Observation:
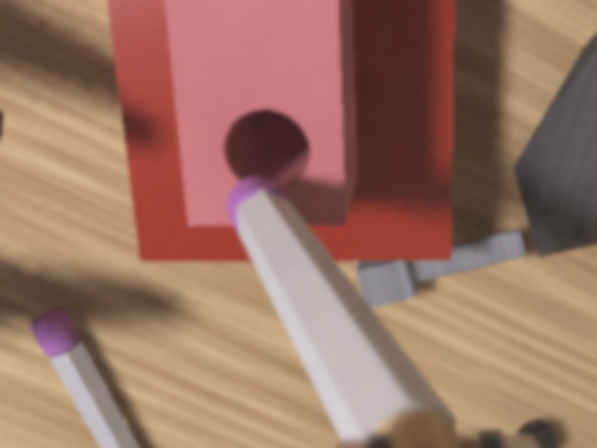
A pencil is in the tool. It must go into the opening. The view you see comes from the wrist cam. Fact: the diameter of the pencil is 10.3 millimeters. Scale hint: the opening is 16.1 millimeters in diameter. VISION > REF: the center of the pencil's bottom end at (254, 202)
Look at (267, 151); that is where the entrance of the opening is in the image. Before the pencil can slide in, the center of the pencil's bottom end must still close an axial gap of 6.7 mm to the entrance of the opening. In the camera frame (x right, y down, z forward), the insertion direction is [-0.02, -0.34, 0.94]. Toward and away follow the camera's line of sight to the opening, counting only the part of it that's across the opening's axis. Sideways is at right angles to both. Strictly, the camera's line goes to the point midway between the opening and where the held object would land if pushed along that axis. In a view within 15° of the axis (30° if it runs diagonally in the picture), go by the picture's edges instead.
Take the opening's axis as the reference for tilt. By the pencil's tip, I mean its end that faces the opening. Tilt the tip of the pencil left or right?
Right
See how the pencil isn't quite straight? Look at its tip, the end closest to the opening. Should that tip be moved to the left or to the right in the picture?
Right
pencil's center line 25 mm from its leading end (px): (279, 242)
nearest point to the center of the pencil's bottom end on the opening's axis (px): (261, 161)
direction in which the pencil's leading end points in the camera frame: [-0.35, -0.26, 0.90]
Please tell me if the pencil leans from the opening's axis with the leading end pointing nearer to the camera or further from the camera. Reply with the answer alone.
further
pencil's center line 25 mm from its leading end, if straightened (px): (225, 255)
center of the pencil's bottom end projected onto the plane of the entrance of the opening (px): (260, 190)
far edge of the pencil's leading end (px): (244, 222)
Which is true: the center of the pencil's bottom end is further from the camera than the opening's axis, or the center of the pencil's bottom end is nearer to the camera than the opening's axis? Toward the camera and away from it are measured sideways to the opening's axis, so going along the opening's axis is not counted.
further
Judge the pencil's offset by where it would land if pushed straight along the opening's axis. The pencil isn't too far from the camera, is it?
Yes, it is.
